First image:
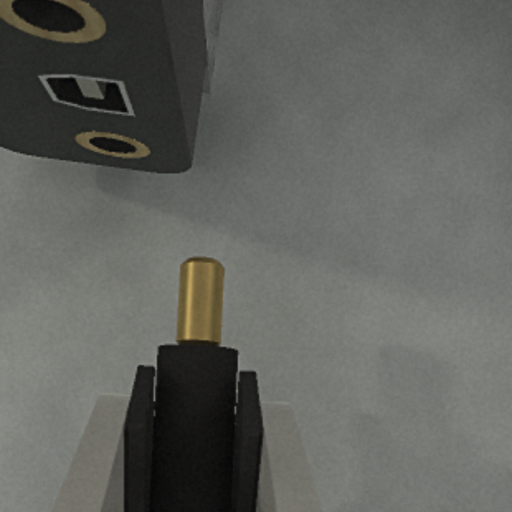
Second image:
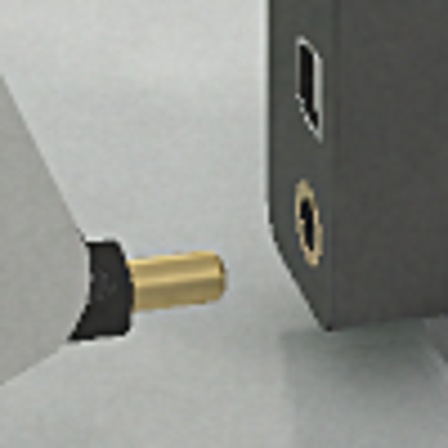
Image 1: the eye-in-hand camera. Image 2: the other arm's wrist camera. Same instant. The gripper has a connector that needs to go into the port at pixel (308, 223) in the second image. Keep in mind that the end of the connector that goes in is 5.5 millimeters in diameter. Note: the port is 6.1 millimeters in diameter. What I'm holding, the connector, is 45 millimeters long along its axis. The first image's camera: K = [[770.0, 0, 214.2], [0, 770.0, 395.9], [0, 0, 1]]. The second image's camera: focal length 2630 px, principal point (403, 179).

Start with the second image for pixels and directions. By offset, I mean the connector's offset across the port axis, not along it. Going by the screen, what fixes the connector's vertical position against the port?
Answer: Bring it higher
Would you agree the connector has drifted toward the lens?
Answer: Yes
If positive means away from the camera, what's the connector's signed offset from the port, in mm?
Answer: -13.1 mm
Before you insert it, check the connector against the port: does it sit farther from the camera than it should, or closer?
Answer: Closer
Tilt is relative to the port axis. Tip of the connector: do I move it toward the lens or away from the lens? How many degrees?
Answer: Toward the lens, 6°
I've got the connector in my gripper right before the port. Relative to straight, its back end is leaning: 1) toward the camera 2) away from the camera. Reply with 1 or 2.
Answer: 1
